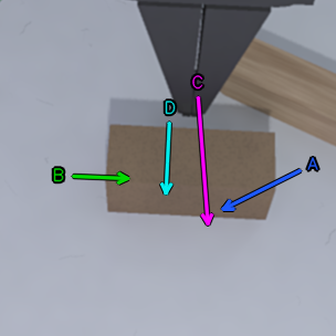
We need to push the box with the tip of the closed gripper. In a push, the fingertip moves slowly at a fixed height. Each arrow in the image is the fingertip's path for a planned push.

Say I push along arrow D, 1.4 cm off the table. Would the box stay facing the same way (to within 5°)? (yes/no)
no

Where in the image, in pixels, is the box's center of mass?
[189, 173]

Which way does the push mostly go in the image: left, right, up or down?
down

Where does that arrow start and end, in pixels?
From [169, 123] to [165, 193]
